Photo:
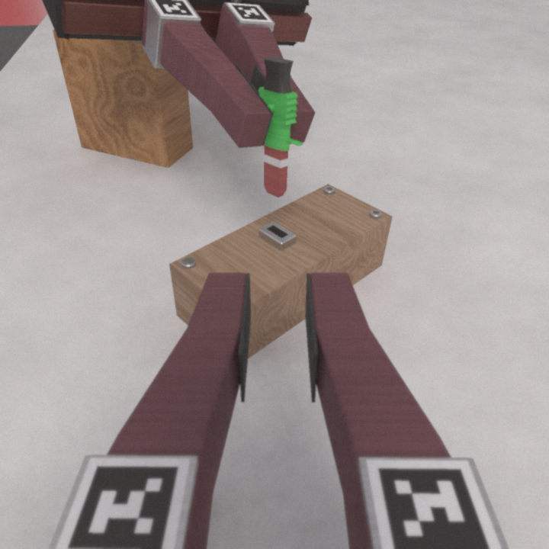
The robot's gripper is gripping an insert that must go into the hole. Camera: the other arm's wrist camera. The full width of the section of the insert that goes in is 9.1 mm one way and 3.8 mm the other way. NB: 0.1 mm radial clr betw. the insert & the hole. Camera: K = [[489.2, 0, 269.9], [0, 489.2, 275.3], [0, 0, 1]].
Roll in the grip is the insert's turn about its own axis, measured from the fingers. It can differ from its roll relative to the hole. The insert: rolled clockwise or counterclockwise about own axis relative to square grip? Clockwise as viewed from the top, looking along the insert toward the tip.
Counterclockwise

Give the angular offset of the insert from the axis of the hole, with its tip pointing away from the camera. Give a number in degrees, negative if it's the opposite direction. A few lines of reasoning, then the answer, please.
If it were straight, the insert would be seen about 59° from end-on
It's seen about 66° from end-on
Its top leans 66 - 59 = 7° away from the camera, so its tip points towards the camera
=> -7

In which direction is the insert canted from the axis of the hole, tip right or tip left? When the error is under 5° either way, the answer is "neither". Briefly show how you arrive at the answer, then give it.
Tip at (274, 194)
30 mm back along its center line: (277, 116)
If it were straight, that would be at (277, 120)
The difference has a component of 0.2 px left
At about 2.81 px/mm, that's 0.2 / 2.81 = 0.1 mm
Its top leans asin(0.1 / 30) = 0° that way
=> neither
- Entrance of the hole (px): (277, 231)
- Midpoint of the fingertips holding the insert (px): (277, 129)
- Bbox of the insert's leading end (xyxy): [267, 190, 282, 197]
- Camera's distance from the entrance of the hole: 20.5 cm
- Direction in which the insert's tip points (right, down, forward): [-0.02, 0.84, 0.55]
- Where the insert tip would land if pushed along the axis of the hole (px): (273, 232)
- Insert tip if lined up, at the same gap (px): (278, 193)
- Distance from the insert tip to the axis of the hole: 1.7 mm
